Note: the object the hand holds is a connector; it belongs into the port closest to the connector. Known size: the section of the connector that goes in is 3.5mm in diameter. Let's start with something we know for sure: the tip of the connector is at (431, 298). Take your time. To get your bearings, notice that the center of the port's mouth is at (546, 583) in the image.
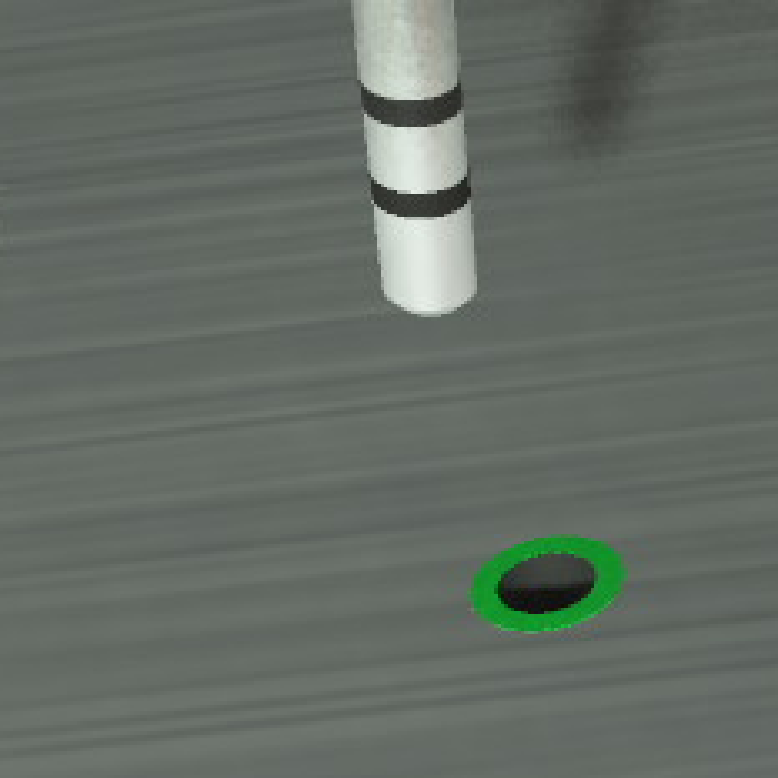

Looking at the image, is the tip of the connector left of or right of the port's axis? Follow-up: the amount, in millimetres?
1.6 mm left
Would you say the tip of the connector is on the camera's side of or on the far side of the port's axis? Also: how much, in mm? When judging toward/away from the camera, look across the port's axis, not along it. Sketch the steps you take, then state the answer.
Tip at (431, 298), port at (546, 583)
Gap along the axis ≈ 15.8 mm
Pushed straight in, it lands at (522, 639)
Its miss has a component of 49.1 px towards the camera
Scale that way ≈ 14.38 px/mm
Offset = 49.1 / 14.38 = 3.4 mm
Final answer: 3.4 mm to the camera's side
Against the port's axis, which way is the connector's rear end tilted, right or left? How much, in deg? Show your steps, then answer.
Tip at (431, 298)
10 mm back along its center line: (406, 40)
If it were straight, that would be at (363, 44)
The difference has a component of 42.3 px right
At about 28.79 px/mm, that's 42.3 / 28.79 = 1.5 mm
Its rear end leans asin(1.5 / 10) = 9° that way, so its tip points left
Final answer: 9 degrees right
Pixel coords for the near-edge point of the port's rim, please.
(554, 612)
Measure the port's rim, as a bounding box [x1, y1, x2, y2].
[496, 552, 596, 614]
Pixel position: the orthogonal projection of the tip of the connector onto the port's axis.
(459, 243)
